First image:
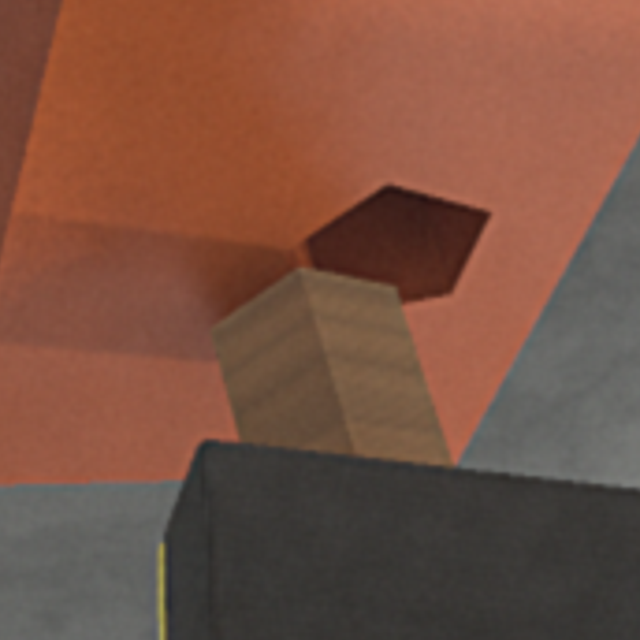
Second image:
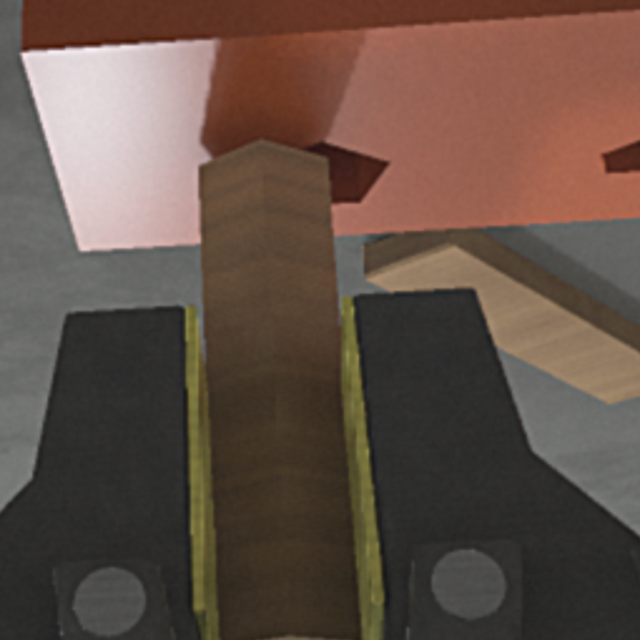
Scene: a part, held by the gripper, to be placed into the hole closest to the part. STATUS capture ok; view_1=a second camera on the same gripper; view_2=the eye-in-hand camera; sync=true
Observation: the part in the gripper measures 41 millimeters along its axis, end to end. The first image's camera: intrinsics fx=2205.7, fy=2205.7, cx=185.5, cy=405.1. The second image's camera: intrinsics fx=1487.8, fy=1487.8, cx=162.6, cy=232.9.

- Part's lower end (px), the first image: (304, 325)
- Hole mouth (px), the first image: (388, 254)
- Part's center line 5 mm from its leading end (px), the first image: (324, 394)
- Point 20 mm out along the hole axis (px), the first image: (473, 543)
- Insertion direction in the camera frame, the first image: [-0.18, -0.81, 0.56]
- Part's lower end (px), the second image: (263, 171)
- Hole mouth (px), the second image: (320, 177)
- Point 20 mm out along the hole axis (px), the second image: (338, 385)
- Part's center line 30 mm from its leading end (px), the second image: (282, 509)
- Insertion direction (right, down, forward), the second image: [-0.03, -0.89, 0.45]
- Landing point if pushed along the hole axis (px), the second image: (262, 158)
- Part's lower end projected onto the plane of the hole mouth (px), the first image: (299, 308)
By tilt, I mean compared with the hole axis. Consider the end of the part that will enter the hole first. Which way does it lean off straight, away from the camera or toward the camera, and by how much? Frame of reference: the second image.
Toward the camera, 2.0°
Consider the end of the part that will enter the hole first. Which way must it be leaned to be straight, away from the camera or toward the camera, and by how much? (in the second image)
Away from the camera, 2.0°
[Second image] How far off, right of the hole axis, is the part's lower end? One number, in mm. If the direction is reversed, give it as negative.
-5.0
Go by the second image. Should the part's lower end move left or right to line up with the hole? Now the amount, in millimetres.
Right, 5.0 mm
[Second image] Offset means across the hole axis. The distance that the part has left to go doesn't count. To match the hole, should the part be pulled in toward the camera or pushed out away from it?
Pushed out
